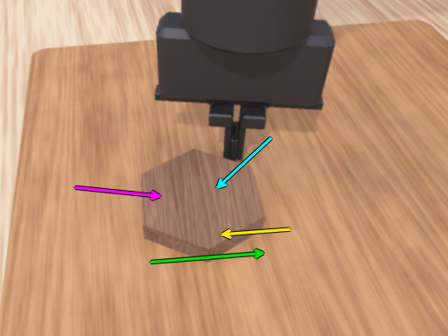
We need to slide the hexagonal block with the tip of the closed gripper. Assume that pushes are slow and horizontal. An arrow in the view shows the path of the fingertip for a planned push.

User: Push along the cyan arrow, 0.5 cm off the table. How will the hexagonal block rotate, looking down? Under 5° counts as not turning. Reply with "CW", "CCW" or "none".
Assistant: none
